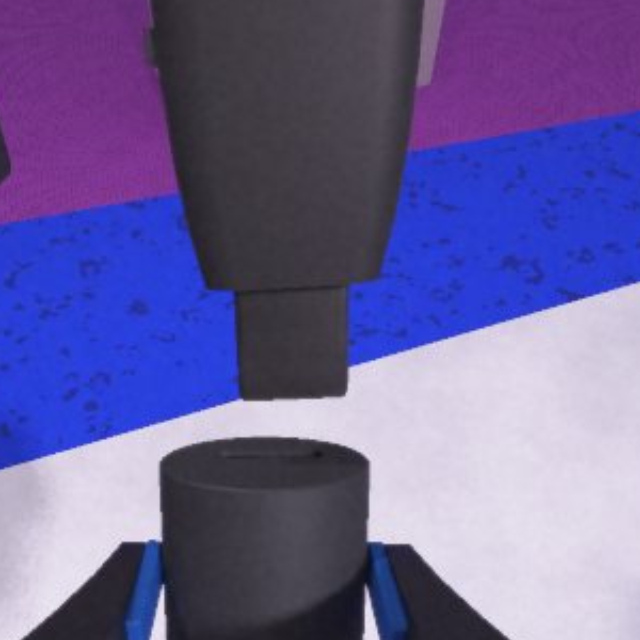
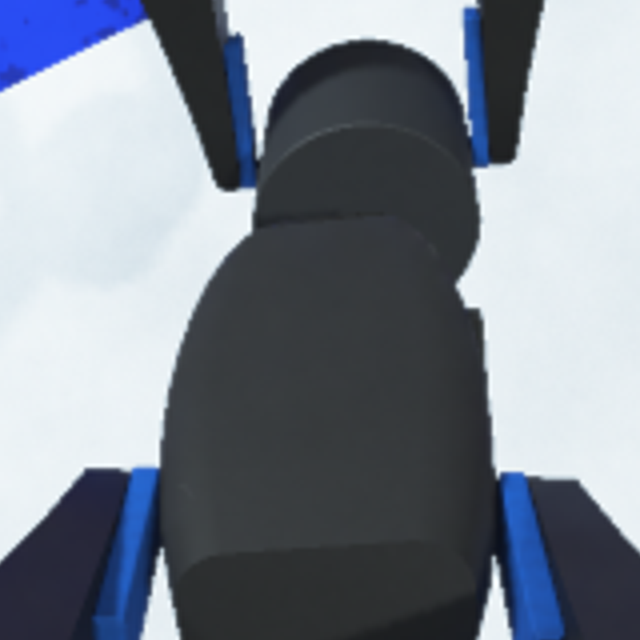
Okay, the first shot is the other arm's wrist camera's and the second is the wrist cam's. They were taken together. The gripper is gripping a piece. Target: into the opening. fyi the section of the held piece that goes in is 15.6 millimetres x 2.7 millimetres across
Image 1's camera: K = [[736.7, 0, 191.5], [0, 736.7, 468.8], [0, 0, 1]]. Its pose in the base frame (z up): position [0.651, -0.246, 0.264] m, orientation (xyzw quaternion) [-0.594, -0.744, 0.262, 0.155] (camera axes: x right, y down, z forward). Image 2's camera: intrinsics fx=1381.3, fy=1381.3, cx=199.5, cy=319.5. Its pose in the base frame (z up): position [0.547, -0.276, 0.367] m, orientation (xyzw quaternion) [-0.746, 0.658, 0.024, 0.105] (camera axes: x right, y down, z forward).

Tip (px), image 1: (293, 396)
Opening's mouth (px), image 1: (268, 454)
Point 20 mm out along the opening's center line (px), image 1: (268, 329)
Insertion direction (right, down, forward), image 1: [0.03, 0.96, 0.27]
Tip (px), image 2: (329, 224)
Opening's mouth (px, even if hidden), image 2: (361, 247)
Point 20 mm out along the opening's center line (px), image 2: (361, 320)
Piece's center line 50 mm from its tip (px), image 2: (327, 385)
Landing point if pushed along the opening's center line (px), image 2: (330, 187)
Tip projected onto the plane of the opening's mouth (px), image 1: (292, 471)

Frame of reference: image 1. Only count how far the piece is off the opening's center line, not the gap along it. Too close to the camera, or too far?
Too close.

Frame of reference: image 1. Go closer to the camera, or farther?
Farther.

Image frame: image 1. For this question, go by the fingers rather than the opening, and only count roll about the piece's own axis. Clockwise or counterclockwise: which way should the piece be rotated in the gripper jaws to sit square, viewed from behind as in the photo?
Clockwise

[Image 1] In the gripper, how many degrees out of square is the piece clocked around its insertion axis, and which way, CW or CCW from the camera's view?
6° CCW

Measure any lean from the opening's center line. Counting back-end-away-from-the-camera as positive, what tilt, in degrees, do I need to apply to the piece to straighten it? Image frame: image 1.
9 degrees

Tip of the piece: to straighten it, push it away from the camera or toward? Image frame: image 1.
Toward

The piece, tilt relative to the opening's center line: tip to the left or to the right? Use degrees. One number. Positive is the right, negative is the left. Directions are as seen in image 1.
2

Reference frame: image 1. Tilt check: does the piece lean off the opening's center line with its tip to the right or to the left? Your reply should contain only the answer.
Right

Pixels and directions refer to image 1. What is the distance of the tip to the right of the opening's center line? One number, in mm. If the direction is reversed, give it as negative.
3.6

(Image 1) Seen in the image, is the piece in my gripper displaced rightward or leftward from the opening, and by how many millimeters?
Rightward, 3.6 mm

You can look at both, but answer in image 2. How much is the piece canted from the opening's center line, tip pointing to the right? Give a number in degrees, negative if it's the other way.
-1

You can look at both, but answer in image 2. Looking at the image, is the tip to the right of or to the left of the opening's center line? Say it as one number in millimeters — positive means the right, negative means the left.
-4.6

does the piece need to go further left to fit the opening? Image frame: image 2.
no

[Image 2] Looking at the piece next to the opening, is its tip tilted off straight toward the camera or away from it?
Its tip is tilted off away from the camera.

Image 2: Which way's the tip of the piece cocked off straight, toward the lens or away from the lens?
Away
